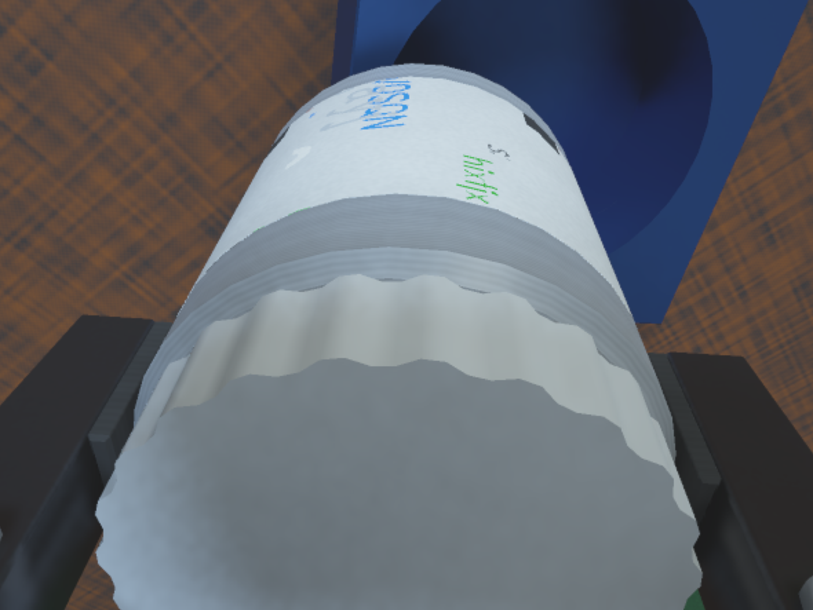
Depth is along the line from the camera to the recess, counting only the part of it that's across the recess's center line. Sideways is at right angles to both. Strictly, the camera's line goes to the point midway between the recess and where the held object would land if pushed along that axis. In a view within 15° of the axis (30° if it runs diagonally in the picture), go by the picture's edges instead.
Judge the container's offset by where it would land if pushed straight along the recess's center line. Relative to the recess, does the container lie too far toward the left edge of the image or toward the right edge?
It lies too far toward the left edge.
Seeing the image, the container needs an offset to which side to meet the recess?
The right
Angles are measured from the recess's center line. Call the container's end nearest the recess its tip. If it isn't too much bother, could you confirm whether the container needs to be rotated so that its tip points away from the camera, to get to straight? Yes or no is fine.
No
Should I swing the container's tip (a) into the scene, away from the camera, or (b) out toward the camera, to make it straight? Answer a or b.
b
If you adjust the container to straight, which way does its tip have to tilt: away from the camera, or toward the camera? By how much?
Toward the camera, 7.3 degrees
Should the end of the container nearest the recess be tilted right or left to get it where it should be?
left
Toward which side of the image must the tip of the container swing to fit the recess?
Left
